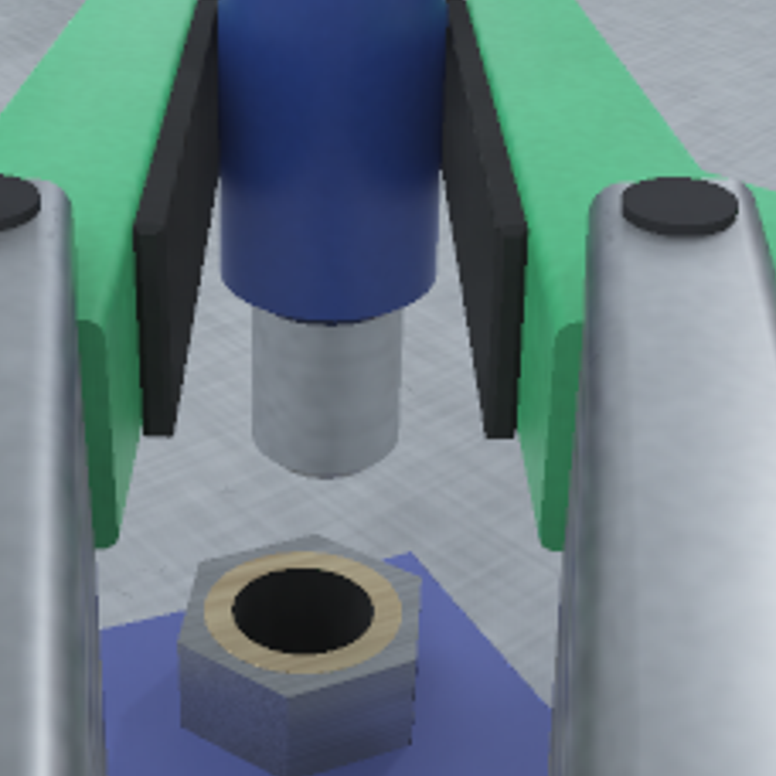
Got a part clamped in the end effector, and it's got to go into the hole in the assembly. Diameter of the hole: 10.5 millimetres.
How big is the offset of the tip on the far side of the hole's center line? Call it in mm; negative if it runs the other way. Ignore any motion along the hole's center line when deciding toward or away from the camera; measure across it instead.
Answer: -3.6
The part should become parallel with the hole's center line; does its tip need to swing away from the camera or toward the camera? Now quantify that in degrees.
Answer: 0°
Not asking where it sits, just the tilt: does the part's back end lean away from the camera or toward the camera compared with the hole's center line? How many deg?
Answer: 0°
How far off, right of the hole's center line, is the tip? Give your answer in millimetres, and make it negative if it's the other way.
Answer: 1.4
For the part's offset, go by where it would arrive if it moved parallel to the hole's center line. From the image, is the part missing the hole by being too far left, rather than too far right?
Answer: No
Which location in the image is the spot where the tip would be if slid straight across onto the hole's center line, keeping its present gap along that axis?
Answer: [305, 422]
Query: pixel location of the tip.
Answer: [325, 451]
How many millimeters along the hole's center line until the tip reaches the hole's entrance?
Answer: 17.3 mm
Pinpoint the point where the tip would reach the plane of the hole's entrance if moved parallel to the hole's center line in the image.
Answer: [321, 641]
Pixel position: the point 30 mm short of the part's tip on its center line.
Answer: [332, 31]
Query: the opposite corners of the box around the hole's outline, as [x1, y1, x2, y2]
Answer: [232, 568, 373, 655]
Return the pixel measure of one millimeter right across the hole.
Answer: 13.5
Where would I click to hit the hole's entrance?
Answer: [303, 610]
